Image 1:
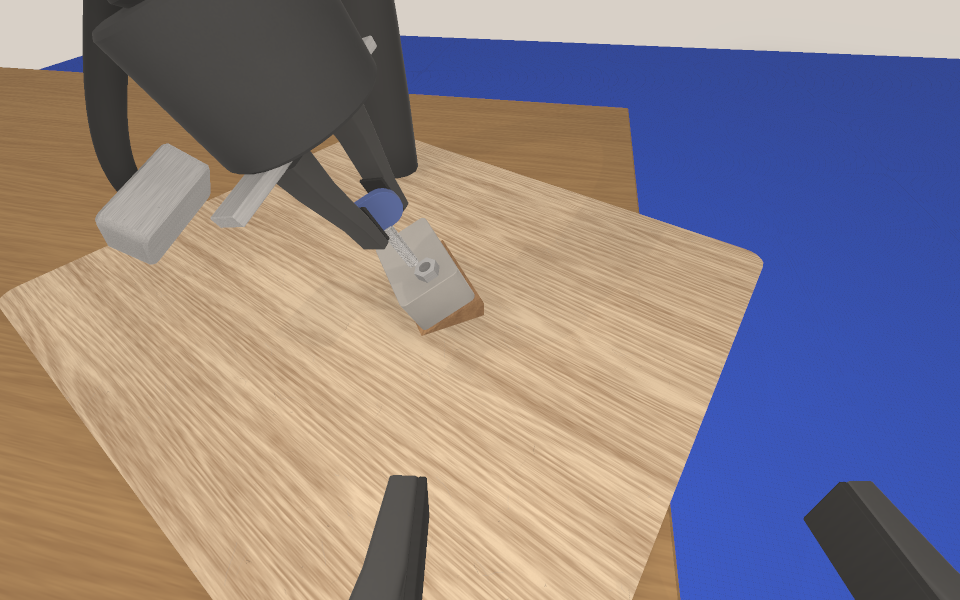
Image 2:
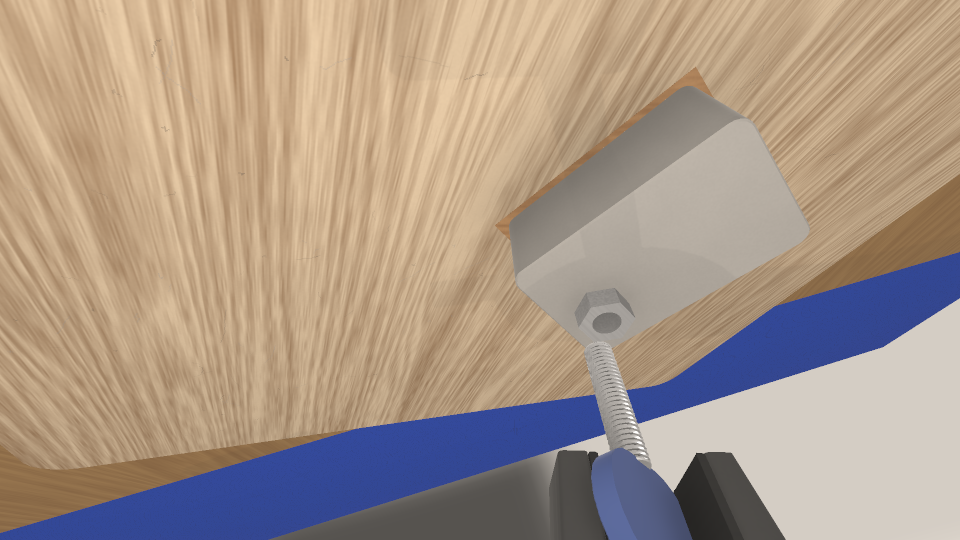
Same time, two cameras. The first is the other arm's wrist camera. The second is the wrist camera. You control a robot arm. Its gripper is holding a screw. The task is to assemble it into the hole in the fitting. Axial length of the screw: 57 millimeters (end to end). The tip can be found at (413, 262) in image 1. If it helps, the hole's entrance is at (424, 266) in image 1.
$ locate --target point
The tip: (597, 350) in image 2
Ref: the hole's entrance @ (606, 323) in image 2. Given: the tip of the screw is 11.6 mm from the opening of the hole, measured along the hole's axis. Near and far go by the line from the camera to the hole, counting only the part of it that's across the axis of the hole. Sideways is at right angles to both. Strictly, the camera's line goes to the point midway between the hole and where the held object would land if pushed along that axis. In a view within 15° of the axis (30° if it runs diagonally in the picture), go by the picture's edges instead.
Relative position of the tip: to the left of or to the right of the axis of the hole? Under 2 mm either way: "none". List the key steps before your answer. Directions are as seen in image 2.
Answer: Tip at (597, 350), hole at (606, 323)
Gap along the axis ≈ 11.6 mm
Pushed straight in, it lands at (588, 322)
Its miss has a component of 16.8 px left
Scale that way ≈ 3.37 px/mm
Offset = 16.8 / 3.37 = 5.0 mm
Answer: left
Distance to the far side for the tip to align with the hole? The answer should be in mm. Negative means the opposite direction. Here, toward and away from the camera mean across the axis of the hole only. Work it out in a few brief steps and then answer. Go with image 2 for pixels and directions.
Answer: Image 2: tip at (597, 350), hole at (606, 323)
Image 1: tip at (413, 262), hole at (424, 266)
Let g be the gap along the axis, d the offset away from image 2's camera, and s the offset to the right in image 2
s ≈ -5.0 mm
In image 2 it looks 6.5 mm out along the axis: 0.72 g + 0.7 d + 0.02 s = 6.5
In image 1 it looks 6.5 mm out along the axis: 0.75 g - 0.29 d + 0.59 s = 6.5
Solving: g = 11.6 mm, d = -2.5 mm
Answer: 2.5
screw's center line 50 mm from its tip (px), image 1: (370, 208)
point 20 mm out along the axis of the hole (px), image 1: (410, 248)
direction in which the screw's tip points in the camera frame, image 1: [0.36, 0.54, 0.76]
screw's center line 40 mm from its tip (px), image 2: (641, 493)
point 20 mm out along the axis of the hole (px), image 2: (625, 374)
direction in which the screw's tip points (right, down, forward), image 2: [-0.01, -0.59, 0.81]
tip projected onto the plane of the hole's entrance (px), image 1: (421, 273)
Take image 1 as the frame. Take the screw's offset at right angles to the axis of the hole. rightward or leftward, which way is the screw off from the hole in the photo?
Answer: leftward
